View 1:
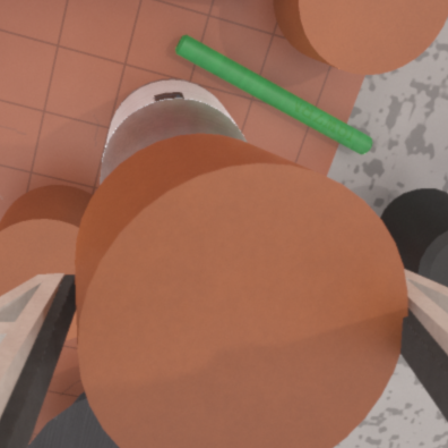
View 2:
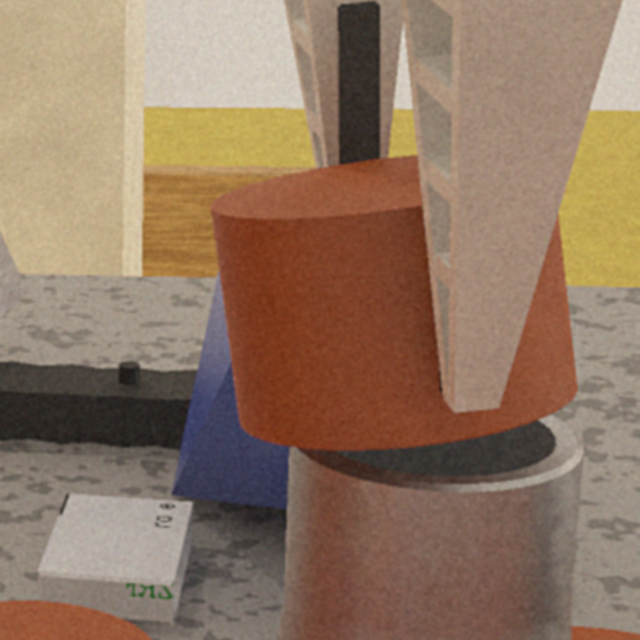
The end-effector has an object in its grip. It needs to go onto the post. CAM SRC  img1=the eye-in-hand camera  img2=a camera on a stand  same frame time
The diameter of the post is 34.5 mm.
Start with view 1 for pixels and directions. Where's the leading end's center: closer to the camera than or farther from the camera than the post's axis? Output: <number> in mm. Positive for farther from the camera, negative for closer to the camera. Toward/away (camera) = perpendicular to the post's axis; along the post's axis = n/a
-4
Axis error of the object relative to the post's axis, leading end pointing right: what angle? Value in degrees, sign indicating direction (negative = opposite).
-9
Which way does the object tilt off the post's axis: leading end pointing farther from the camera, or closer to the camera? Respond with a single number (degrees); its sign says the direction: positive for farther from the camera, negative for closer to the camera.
6
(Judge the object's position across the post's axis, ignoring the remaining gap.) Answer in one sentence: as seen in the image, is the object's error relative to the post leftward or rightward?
Its error is rightward.
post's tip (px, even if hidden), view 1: (194, 262)
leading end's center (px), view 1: (197, 253)
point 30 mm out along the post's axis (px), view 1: (217, 381)
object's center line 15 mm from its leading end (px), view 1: (222, 289)
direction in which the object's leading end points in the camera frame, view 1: [-0.20, -0.18, 0.96]
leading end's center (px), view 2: (405, 404)
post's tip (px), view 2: (434, 433)
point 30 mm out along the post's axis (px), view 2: (448, 196)
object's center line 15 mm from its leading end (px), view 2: (391, 285)
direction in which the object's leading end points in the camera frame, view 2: [0.17, 0.97, 0.17]
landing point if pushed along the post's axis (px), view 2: (404, 434)
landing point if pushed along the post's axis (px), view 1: (195, 242)
